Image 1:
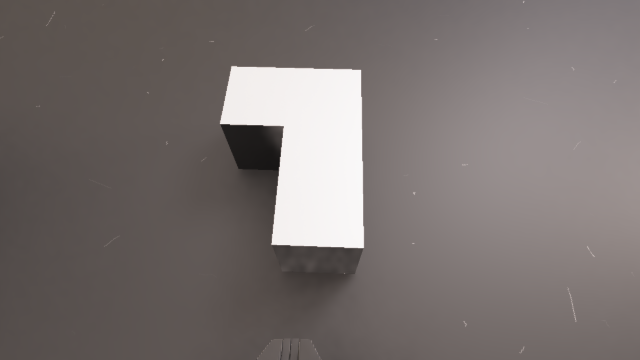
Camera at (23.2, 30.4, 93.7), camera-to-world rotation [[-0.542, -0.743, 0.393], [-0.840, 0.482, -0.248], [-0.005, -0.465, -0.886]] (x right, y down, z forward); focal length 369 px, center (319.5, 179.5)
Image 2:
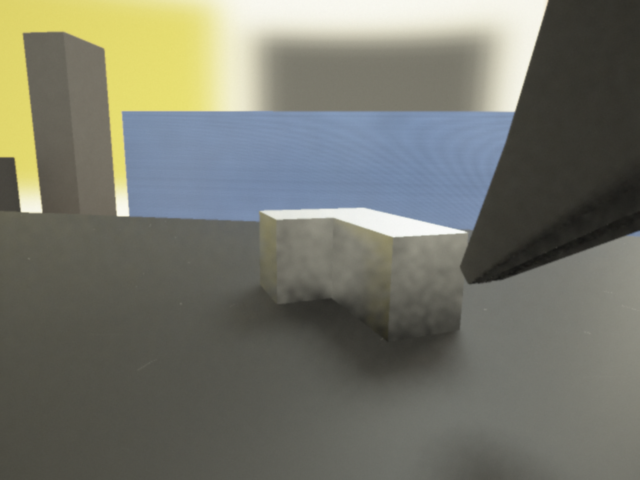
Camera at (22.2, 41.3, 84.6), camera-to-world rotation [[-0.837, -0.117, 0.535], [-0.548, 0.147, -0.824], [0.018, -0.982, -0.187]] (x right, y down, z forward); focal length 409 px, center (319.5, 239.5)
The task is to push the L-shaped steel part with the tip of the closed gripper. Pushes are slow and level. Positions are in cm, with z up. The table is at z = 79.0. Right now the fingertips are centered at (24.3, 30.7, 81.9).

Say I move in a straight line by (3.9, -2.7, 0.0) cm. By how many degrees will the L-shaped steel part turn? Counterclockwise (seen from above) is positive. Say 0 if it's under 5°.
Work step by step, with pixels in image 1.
The push goes from (291, 344) to (301, 198).
In image 1, it goes mostly up.
The center of mass is at (306, 157). Projected to the push's height, it's at (305, 140).
The push's line passes through the center of mass.
Pushing up, through the center of mass, slides it with almost no turn.
Answer: 0

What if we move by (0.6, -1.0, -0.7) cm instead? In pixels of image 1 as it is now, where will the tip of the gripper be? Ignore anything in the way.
(310, 309)

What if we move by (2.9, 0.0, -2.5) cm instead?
(257, 278)
